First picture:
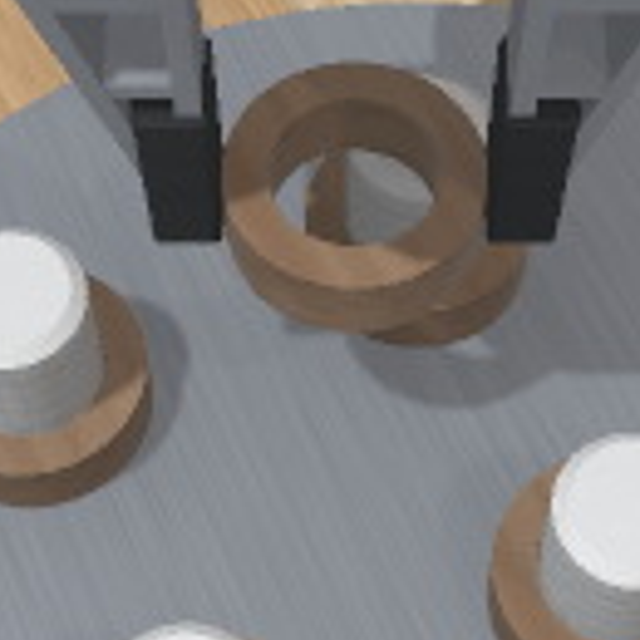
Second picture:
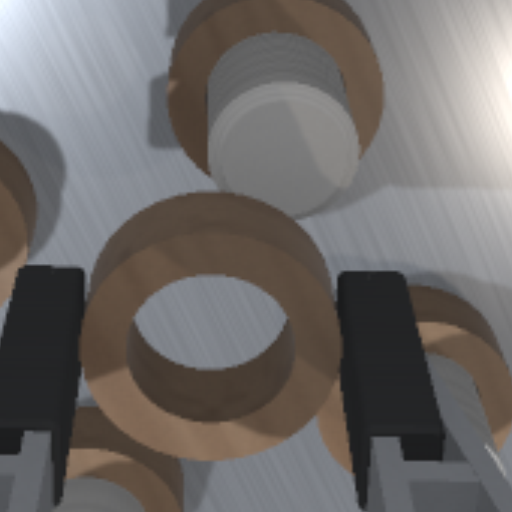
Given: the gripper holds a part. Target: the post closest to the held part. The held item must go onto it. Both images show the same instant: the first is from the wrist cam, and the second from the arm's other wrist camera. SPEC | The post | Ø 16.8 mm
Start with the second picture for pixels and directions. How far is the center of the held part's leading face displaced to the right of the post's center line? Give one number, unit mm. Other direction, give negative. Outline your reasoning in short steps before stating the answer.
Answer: Leading end at (210, 300), post at (284, 159)
Gap along the axis ≈ 5.0 mm
Pushed straight on, it lands at (210, 277)
Its miss has a component of 81.3 px left
Scale that way ≈ 9.0 px/mm
Offset = 81.3 / 9.0 = 9.0 mm
So: -9.0
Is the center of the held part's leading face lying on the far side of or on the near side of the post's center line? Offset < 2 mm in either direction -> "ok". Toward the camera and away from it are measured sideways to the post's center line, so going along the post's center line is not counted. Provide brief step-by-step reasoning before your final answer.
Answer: The second picture: leading end at (210, 300), post at (284, 159)
The first picture: leading end at (354, 220), post at (424, 128)
Let g be the gap along the axis, d the offset away from the second picture's camera, and s the offset to the right in the second picture
s ≈ -9.0 mm
In the second picture it looks 14.1 mm out along the axis: 0.43 g + 0.9 d + 0.07 s = 14.1
In the first picture it looks -9.9 mm out along the axis: 0.55 g - 0.82 d + 0.13 s = -9.9
Solving: g = 5.0 mm, d = 14.0 mm
So: Far side
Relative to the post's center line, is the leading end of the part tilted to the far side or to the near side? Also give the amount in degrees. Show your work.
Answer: If it were straight, the part would be seen about 31° from end-on
It's seen about 31° from end-on
Its rear end leans 31 - 31 = 0°
So: 0 deg
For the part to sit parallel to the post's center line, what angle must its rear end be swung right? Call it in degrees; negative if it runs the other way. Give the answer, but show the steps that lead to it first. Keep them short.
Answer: Leading end at (210, 300)
10 mm back along its center line: (210, 353)
If it were straight, that would be at (210, 353)
The difference has a component of 0.0 px right
At about 9.87 px/mm, that's 0.0 / 9.87 = 0.0 mm
Its rear end leans asin(0.0 / 10) = 0° that way
So: 0
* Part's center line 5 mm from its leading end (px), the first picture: (354, 195)
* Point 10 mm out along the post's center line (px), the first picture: (428, 75)
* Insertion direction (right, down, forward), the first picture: [0.00, 0.48, 0.88]
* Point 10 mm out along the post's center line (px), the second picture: (290, 201)
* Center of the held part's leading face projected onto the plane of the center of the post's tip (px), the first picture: (353, 244)
